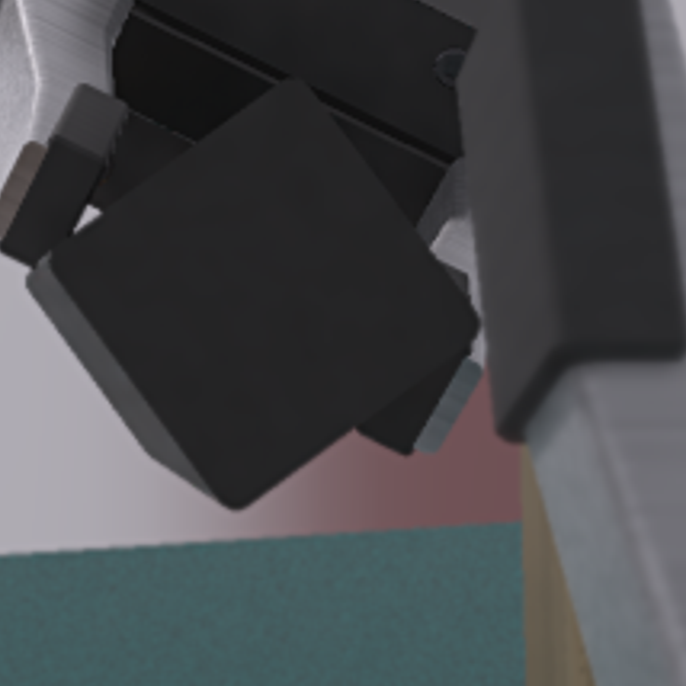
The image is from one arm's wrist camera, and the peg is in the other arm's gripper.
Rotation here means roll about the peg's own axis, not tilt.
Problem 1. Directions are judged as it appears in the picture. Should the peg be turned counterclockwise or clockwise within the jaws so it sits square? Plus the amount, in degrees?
counterclockwise, 27°
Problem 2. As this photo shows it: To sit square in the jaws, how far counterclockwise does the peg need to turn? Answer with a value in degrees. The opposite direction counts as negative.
27
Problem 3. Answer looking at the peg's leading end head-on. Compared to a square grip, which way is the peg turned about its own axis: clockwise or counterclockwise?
clockwise
